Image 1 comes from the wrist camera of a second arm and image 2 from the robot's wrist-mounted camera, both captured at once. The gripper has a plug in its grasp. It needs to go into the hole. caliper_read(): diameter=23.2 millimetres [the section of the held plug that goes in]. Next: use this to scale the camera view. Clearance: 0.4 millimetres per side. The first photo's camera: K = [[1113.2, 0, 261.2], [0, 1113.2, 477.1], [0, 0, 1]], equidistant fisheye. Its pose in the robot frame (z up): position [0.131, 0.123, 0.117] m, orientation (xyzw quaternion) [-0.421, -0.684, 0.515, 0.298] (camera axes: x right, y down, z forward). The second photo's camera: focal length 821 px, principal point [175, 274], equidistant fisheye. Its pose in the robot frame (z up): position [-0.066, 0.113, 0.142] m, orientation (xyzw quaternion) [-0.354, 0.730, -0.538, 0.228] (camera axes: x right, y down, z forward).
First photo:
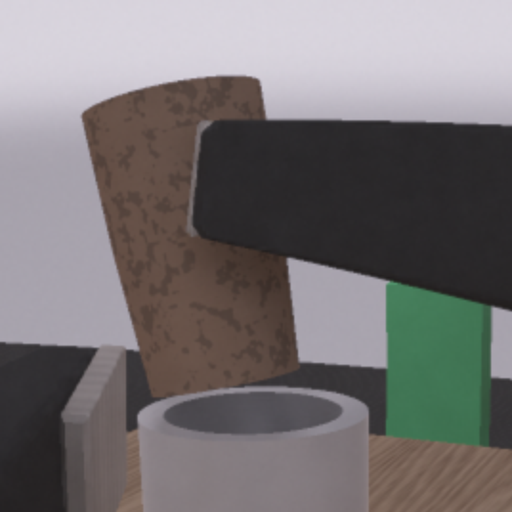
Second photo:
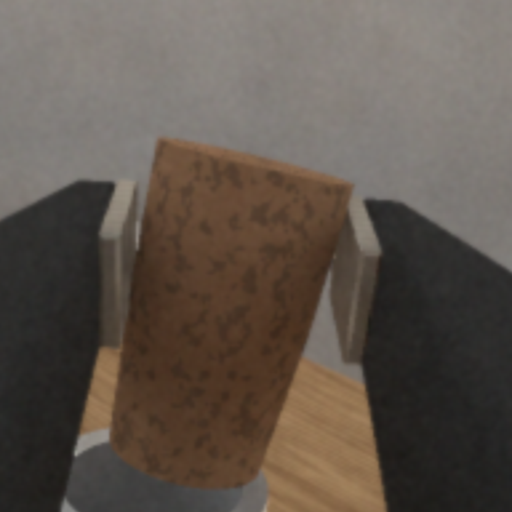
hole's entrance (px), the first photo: [252, 411]
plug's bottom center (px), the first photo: [225, 381]
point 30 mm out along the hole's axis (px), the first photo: [246, 185]
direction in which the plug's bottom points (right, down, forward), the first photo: [0.19, 0.97, 0.17]
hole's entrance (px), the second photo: [151, 481]
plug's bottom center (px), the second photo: [184, 451]
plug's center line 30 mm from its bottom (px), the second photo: [239, 232]
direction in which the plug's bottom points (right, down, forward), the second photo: [-0.22, 0.95, 0.21]
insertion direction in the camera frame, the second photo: [-0.05, 0.95, 0.32]
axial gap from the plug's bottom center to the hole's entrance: 3.5 mm
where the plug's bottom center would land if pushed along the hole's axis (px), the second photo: [183, 474]
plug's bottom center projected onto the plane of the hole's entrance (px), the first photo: [226, 406]

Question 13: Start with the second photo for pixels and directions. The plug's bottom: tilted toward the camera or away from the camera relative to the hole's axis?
toward

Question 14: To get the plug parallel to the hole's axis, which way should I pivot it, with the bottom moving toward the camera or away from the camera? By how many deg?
away, 6°

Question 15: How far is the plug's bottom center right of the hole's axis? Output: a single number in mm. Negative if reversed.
4.1

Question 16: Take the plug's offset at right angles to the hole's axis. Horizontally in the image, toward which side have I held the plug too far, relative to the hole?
The right.

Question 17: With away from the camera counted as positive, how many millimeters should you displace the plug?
-2.3 mm

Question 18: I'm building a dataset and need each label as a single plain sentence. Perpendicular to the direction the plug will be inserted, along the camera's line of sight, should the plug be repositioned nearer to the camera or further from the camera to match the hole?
It should be repositioned nearer to the camera.

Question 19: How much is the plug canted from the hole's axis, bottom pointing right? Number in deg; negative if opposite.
-10

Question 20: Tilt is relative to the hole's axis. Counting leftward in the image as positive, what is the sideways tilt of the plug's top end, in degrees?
-10°
